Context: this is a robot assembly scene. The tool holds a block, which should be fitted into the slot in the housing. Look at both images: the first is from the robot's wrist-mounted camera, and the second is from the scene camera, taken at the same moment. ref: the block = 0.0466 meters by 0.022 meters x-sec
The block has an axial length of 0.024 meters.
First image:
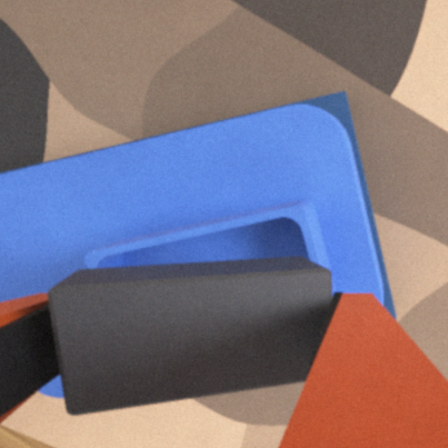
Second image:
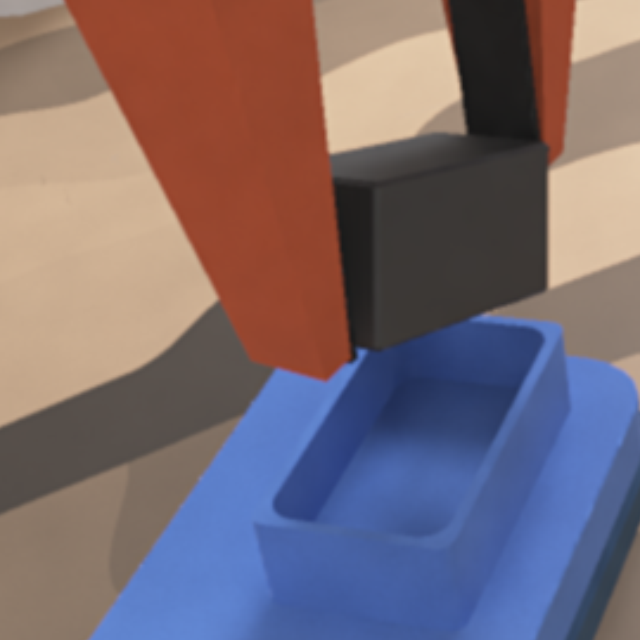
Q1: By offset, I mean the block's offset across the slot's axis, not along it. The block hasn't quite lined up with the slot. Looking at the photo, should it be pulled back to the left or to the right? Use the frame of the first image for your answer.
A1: It should be pulled back to the left.
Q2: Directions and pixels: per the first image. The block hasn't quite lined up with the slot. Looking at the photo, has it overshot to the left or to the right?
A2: It has overshot to the right.
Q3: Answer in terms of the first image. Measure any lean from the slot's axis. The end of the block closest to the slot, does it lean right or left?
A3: It leans left.
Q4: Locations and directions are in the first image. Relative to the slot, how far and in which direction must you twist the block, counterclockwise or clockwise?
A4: Twist it 12° counterclockwise.
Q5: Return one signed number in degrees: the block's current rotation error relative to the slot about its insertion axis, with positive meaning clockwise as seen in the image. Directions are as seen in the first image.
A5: 12
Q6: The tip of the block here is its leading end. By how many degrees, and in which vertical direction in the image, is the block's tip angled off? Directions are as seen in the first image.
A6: 6° down
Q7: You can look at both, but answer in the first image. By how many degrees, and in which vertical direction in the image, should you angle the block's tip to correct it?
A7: 6° up
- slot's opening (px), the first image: x=211, y=291
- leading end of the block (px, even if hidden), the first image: x=202, y=311
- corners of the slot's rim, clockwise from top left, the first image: x=91, y=259, x=297, y=213, x=326, y=321, x=132, y=361
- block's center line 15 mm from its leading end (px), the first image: x=205, y=326
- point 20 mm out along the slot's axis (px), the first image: x=181, y=316
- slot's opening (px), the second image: x=414, y=417
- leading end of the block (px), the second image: x=410, y=311
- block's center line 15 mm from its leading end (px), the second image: x=409, y=214
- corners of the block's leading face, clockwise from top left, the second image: x=263, y=333, x=437, y=277, x=544, y=292, x=378, y=352
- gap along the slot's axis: 18 mm
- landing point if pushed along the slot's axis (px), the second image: x=426, y=403
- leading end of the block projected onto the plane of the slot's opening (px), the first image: x=226, y=289
